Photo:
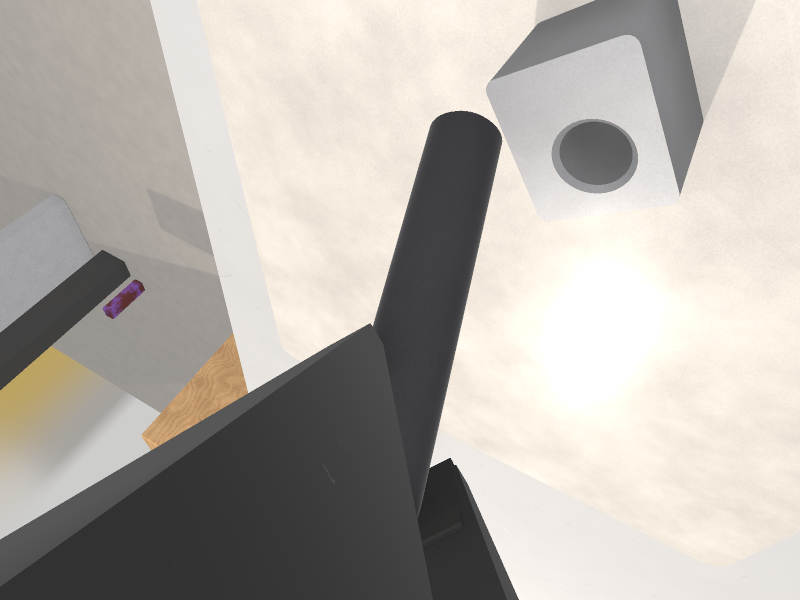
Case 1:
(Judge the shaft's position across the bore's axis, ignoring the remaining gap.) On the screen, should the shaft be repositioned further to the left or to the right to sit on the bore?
It should be repositioned further to the right.
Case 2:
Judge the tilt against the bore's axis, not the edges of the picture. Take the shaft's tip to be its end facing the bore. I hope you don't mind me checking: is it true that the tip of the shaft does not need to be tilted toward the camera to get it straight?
Yes
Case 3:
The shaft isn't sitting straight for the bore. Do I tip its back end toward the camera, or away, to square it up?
Toward
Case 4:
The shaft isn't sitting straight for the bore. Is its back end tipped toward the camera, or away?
Away
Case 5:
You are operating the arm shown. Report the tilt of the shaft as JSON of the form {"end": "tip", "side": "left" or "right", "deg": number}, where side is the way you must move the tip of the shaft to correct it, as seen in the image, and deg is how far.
{"end": "tip", "side": "right", "deg": 17}
